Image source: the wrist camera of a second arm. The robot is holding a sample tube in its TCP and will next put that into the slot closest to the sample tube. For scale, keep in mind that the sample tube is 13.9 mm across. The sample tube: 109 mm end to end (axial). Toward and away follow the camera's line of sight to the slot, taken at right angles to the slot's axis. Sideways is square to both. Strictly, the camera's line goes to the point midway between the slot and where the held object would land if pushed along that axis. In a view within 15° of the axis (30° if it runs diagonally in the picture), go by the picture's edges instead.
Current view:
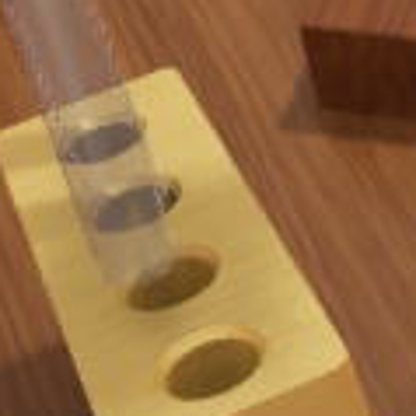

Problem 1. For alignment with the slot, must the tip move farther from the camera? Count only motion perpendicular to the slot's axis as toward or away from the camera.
Yes
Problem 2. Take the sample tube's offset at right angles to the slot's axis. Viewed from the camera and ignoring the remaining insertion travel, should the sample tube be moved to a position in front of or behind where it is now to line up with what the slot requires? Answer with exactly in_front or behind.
behind
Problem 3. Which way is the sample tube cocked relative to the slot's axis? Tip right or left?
Left
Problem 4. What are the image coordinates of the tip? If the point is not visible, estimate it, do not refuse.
(140, 267)
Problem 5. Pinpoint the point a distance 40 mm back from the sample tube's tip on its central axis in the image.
(71, 70)
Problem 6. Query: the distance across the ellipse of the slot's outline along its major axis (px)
92 px
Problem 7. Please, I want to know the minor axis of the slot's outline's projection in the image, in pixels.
48 px
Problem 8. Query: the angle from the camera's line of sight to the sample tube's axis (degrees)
60°
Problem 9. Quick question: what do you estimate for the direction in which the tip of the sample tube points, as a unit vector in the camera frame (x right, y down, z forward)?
[0.16, 0.85, 0.50]
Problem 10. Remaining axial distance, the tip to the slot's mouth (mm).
5.2 mm
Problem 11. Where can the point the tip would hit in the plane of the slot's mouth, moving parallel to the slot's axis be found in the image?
(149, 290)
